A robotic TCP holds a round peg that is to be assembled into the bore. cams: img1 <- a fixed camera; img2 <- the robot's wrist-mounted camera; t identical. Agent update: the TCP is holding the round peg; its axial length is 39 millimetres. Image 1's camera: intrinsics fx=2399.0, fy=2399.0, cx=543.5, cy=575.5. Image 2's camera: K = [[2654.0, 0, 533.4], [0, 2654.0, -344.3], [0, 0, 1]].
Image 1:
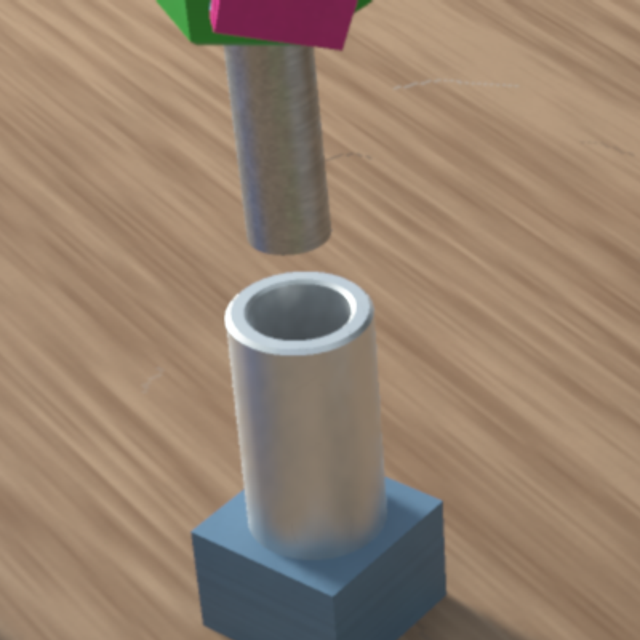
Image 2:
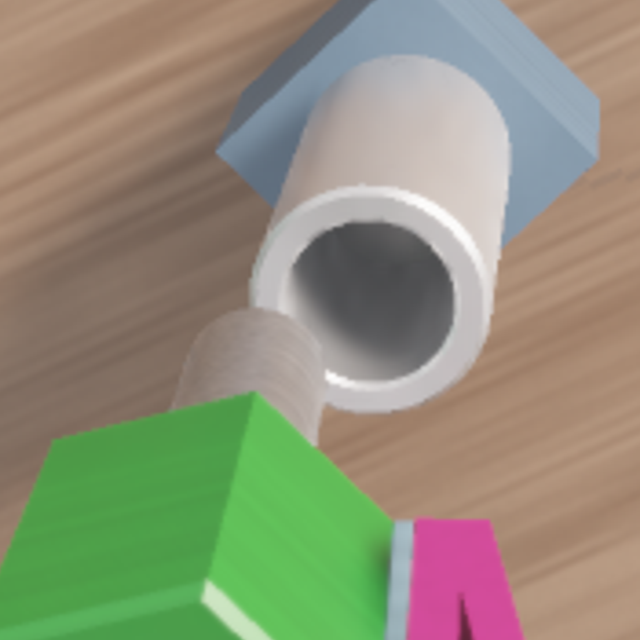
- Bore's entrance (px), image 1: (299, 309)
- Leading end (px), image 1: (289, 233)
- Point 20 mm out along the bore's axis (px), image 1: (282, 112)
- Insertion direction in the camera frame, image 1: [0.01, 0.77, 0.64]
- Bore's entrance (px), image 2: (369, 304)
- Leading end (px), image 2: (256, 375)
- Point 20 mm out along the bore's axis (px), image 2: (328, 471)
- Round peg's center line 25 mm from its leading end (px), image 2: (192, 621)
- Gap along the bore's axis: 10.9 mm
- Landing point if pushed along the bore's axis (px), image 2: (284, 291)
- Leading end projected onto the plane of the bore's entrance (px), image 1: (298, 339)
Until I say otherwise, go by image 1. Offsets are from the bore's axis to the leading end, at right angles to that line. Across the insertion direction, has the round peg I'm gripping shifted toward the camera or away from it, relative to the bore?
It has shifted toward the camera.
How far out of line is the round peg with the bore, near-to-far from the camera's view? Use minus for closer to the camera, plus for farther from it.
-4.7 mm
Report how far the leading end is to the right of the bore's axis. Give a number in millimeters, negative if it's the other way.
-0.3
